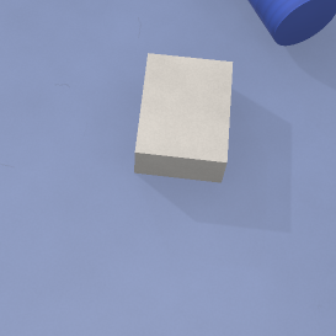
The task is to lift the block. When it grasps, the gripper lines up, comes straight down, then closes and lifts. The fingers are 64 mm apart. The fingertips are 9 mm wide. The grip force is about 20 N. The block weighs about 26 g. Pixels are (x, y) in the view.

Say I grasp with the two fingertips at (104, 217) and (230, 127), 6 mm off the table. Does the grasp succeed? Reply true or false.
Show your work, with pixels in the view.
Way in: a finger hits the block at (227, 104).
Answer: false
